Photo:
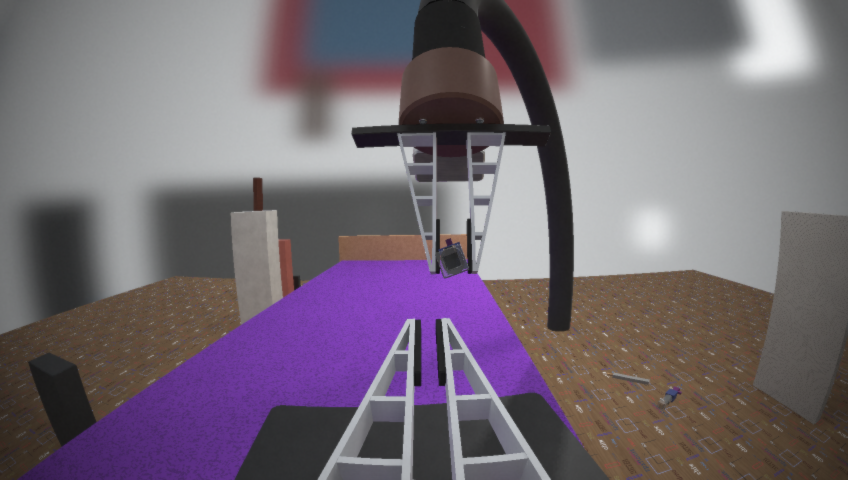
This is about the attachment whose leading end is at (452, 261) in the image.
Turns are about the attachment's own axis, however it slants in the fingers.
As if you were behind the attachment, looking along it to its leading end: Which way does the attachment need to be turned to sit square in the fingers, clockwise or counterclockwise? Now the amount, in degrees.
counterclockwise, 20°
